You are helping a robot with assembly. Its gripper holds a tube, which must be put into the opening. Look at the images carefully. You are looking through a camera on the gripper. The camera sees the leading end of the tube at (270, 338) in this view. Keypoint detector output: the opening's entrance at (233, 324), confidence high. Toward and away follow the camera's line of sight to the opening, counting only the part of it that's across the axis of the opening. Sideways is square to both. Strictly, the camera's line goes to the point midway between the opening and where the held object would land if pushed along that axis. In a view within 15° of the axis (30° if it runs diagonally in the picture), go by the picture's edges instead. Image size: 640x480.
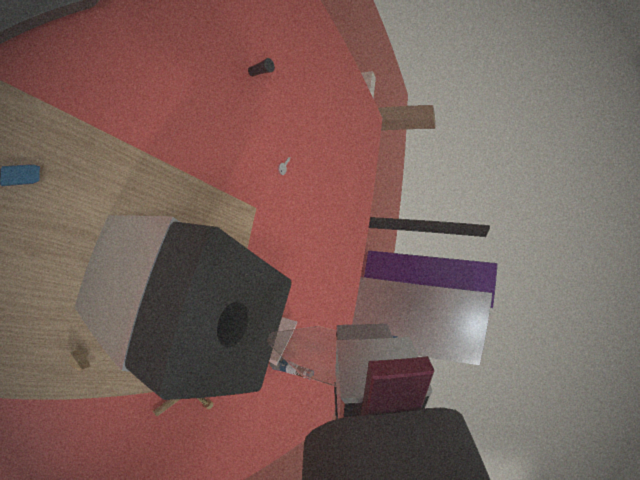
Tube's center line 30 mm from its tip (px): (322, 354)
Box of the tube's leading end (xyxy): [267, 332, 274, 344]
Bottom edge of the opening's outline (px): (225, 347)
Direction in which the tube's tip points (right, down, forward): [-0.91, -0.13, 0.39]
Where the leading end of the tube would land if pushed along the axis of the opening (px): (233, 324)
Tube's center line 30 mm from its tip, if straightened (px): (322, 354)
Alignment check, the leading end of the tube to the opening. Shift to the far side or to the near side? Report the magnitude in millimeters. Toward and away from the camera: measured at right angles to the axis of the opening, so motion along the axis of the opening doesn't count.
Far side, 1 mm
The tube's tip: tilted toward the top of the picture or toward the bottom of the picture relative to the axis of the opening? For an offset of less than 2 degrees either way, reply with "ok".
ok
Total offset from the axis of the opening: 1 mm
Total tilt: 1 degree
